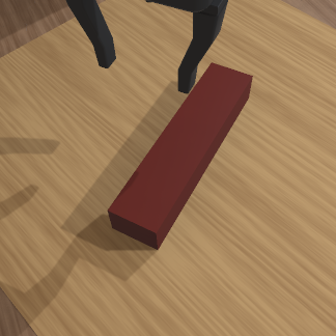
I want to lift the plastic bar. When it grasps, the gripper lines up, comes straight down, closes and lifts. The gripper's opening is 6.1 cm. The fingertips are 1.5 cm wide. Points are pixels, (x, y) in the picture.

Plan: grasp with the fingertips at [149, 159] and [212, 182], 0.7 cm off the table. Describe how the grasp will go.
It's held firmly, and lifts cleanly.
